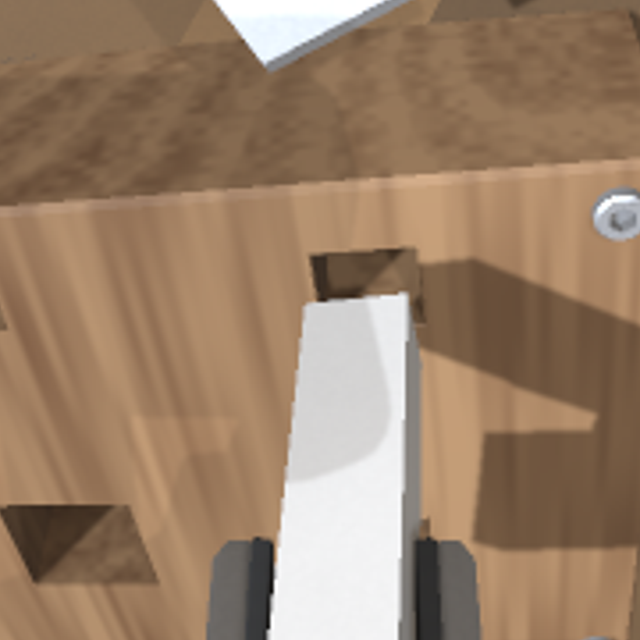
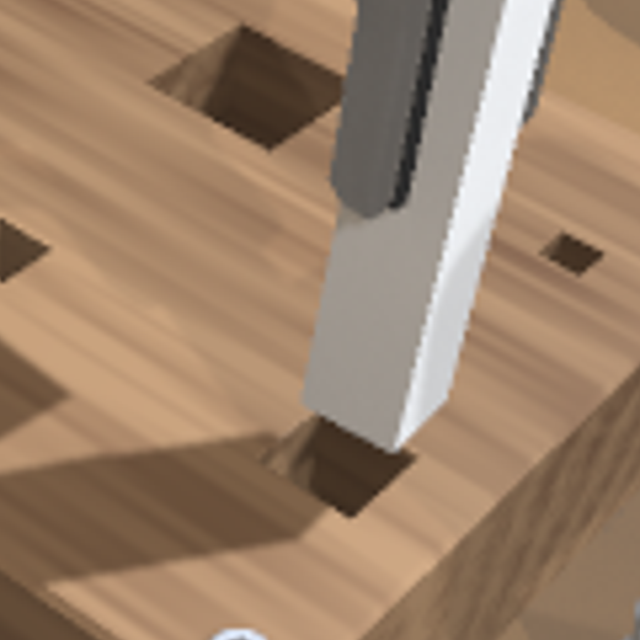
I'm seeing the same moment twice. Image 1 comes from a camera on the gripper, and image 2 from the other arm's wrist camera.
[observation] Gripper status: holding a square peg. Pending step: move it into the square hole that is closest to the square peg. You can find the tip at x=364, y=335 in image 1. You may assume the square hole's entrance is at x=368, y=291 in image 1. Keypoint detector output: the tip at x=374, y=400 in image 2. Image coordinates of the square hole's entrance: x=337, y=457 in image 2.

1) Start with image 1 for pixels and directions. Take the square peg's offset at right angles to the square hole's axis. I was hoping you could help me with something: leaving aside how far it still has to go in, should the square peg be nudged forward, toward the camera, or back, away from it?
back
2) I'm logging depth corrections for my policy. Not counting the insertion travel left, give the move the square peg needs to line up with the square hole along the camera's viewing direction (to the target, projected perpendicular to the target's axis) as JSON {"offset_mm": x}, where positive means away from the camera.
{"offset_mm": 2.4}
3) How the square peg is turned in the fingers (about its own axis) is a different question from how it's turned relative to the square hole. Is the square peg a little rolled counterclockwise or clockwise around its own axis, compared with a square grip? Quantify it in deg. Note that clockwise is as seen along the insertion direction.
counterclockwise, 11°
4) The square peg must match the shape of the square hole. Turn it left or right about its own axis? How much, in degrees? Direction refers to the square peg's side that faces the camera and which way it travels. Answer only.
right, 4°
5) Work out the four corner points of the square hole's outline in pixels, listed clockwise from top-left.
x=310, y=256, x=416, y=248, x=424, y=325, x=323, y=331
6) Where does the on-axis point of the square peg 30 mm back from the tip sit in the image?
x=349, y=598
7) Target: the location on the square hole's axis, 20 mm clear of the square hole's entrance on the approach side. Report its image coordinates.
x=366, y=439
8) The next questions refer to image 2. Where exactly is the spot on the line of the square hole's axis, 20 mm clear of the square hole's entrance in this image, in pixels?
x=371, y=293
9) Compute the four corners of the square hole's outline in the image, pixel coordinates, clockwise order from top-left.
x=257, y=458, x=325, y=401, x=416, y=457, x=350, y=517
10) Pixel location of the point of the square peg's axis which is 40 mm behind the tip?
x=464, y=12
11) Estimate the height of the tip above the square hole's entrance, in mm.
8.9 mm
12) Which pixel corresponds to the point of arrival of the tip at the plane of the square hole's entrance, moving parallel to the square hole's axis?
x=359, y=470
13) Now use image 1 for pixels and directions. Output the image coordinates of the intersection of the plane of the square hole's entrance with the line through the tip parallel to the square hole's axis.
x=365, y=274
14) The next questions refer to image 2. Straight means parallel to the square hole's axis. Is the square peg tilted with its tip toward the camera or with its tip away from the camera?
It's tilted 2° with its tip toward the camera.
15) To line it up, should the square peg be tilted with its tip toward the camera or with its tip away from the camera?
Tilt it 2° with its tip away from the camera.
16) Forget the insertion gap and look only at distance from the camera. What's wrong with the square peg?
Too close to the camera.
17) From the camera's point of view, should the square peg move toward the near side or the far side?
Toward the far side.
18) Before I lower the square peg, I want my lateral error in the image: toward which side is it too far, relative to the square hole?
The right.
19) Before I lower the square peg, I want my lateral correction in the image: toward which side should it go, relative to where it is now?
The left.
